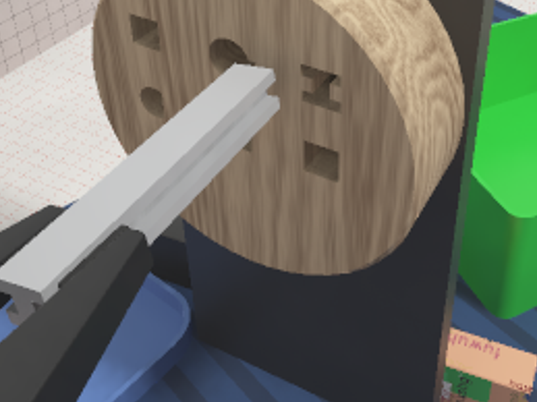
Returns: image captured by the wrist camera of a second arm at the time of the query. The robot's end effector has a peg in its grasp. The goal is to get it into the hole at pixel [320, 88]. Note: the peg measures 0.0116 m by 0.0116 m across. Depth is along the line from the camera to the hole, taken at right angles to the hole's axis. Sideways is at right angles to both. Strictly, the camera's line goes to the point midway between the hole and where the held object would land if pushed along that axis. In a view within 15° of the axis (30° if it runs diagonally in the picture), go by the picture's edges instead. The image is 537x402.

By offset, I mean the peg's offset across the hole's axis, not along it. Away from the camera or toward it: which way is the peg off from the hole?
away

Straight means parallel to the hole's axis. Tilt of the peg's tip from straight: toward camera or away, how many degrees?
Away, 1.8°

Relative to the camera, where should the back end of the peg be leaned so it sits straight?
Away from the camera

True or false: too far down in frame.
False

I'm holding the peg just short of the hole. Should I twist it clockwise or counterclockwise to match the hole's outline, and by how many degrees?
Clockwise, 8.2 degrees.

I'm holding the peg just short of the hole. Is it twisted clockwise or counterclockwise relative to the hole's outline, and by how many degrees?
Counterclockwise, 8.2 degrees.

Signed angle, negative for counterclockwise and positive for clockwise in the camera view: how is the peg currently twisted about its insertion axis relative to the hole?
-8.2°
